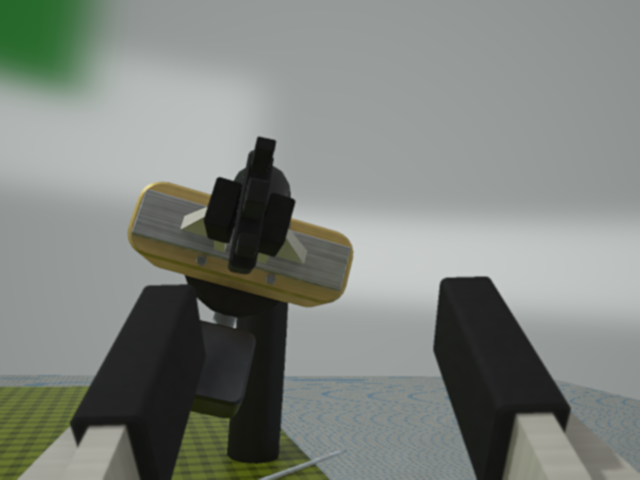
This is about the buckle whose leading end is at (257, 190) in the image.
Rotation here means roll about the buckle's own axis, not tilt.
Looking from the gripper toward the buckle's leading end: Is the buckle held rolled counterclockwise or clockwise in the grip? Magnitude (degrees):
Clockwise, 6.2°
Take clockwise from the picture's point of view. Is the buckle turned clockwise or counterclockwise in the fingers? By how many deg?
Counterclockwise, 6.2°
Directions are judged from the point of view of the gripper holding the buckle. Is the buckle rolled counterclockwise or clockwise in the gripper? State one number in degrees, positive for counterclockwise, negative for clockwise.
-6.2
